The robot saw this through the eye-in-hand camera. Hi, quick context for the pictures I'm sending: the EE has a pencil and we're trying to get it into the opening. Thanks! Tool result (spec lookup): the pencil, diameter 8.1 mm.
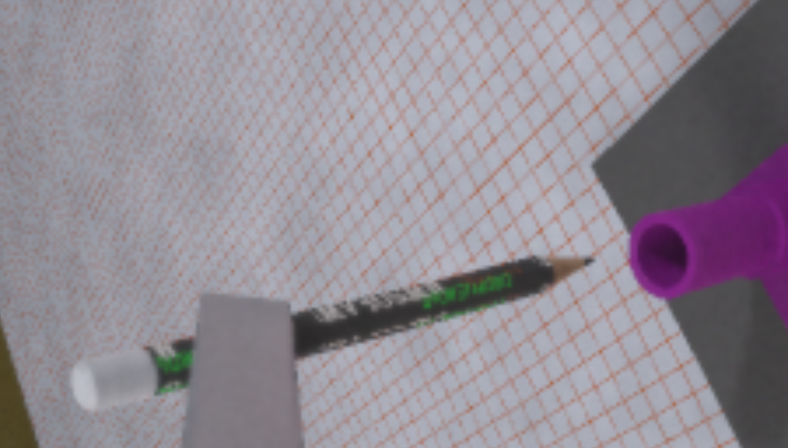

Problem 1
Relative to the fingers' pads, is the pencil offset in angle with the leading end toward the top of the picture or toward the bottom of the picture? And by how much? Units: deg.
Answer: Down, 1 degree
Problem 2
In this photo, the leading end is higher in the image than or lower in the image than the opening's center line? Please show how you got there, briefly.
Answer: Leading end at (593, 259), opening at (661, 256)
Gap along the axis ≈ 26.4 mm
Pushed straight in, it lands at (663, 242)
Its miss has a component of 12.5 px toward the top of the picture
Scale that way ≈ 4.14 px/mm
Offset = 12.5 / 4.14 = 3.0 mm
=> Higher
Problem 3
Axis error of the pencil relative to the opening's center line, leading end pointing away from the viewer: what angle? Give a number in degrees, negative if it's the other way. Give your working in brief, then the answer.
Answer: Leading end at (593, 259)
50 mm back along its center line: (431, 302)
If it were straight, that would be at (423, 299)
The difference has a component of 6.5 px toward the viewer
At about 3.22 px/mm, that's 6.5 / 3.22 = 2.0 mm
Its back end leans asin(2.0 / 50) = 2° that way, so its leading end points away from the viewer
=> +2
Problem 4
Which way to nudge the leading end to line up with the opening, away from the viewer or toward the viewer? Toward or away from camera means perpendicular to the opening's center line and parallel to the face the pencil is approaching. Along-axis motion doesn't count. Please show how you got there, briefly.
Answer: Leading end at (593, 259), opening at (661, 256)
Gap along the axis ≈ 26.4 mm
Pushed straight in, it lands at (663, 242)
Its miss has a component of 5.7 px toward the viewer
Scale that way ≈ 3.18 px/mm
Offset = 5.7 / 3.18 = 1.8 mm
=> Away
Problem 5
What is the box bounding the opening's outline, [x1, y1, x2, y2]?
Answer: [636, 223, 687, 288]
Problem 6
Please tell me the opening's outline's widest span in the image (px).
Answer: 65 px
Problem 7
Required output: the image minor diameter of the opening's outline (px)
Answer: 50 px
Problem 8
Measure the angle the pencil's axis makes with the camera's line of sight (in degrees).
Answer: 40 degrees
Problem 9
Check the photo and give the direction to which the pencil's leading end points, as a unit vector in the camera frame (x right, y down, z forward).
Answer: [0.83, -0.14, 0.54]
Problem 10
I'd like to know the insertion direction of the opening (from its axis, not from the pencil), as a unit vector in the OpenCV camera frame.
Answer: [0.85, -0.14, 0.51]
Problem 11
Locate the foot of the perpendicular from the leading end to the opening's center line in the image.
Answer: (590, 274)
